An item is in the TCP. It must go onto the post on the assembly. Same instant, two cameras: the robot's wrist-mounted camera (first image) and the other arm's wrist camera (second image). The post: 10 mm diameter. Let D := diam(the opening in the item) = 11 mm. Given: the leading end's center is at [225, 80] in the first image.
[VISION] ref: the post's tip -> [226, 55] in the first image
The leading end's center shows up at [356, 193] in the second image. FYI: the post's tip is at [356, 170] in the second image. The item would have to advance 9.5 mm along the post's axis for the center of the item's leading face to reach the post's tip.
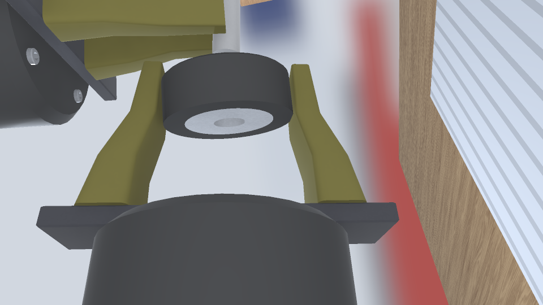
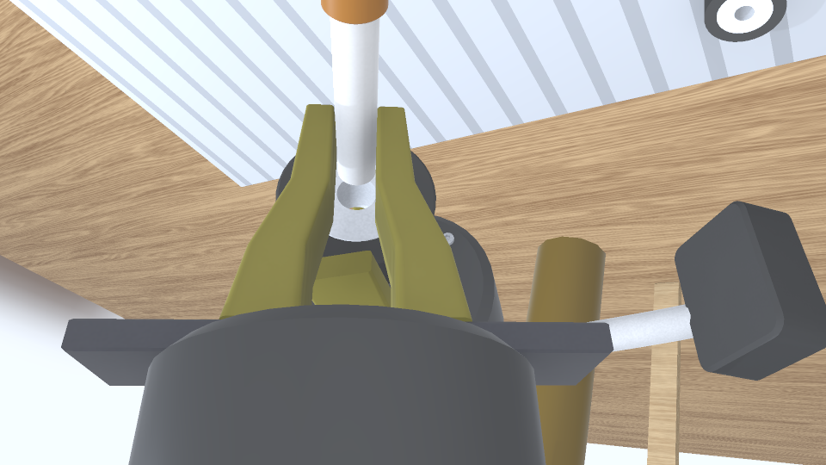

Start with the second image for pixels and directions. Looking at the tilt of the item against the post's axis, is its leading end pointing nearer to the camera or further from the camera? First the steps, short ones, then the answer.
Leading end at [356, 193]
10 mm back along its center line: [357, 212]
If it were straight, that would be at [356, 214]
The difference has a component of 2.4 px further from the camera
At about 2.75 px/mm, that's 2.4 / 2.75 = 0.9 mm
Its tail end leans asin(0.9 / 10) = 5° that way, so its leading end points nearer to the camera
So: nearer
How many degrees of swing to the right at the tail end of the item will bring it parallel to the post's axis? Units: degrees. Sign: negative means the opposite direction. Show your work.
Leading end at [356, 193]
10 mm back along its center line: [357, 212]
If it were straight, that would be at [356, 214]
The difference has a component of 0.1 px to the right
At about 3.44 px/mm, that's 0.1 / 3.44 = 0.0 mm
Its tail end leans asin(0.0 / 10) = 0° that way
So: 0
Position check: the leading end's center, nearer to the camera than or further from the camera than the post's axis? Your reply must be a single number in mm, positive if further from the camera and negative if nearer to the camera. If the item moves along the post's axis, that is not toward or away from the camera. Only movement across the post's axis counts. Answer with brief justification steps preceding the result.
The second image: leading end at [356, 193], post at [356, 170]
The first image: leading end at [225, 80], post at [226, 55]
Let g be the gap along the axis, d the offset away from the second image's camera, and s the offset to the right in the second image
s ≈ -0.1 mm
In the second image it looks 6.2 mm out along the axis: 0.65 g - 0.76 d = 6.2
In the first image it looks 8.6 mm out along the axis: 0.9 g - 0.44 s = 8.6
Solving: g = 9.5 mm, d = 0.0 mm
So: 0.0
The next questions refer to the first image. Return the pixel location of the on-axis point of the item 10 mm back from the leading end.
[228, 106]
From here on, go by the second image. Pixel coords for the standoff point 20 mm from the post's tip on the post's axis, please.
[357, 215]
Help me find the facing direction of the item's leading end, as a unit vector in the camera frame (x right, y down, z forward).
[0.07, -0.50, -0.87]
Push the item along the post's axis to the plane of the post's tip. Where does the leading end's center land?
[356, 170]
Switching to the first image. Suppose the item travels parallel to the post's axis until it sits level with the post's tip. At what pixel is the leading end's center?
[226, 55]
